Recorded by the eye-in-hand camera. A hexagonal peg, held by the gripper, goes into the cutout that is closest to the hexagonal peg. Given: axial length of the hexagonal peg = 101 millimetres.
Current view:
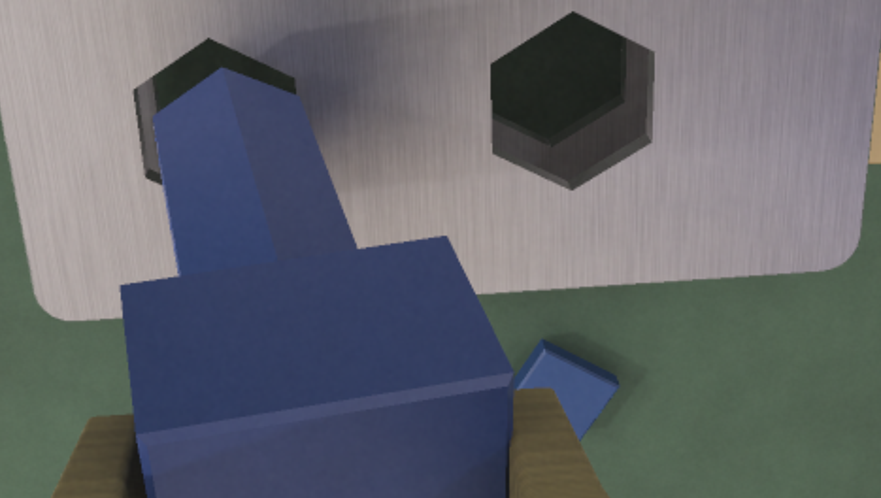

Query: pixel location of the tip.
(230, 144)

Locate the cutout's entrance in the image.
(218, 128)

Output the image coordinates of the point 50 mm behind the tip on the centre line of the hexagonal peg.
(273, 301)

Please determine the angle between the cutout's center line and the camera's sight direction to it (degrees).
19°

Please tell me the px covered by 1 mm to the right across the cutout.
5.5

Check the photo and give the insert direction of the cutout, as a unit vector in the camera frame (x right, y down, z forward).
[0.00, -0.43, 0.90]

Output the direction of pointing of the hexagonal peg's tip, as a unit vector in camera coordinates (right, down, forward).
[-0.18, -0.56, 0.81]

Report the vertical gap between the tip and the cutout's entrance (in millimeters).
6.1 mm

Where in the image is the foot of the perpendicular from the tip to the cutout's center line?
(216, 139)

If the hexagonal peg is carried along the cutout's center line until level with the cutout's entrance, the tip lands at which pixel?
(232, 132)

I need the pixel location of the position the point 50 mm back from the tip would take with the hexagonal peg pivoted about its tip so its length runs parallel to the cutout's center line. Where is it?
(208, 258)

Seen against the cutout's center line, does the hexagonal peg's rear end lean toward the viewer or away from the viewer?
away

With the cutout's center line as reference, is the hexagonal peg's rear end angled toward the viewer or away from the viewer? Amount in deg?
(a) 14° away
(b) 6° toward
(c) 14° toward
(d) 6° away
d
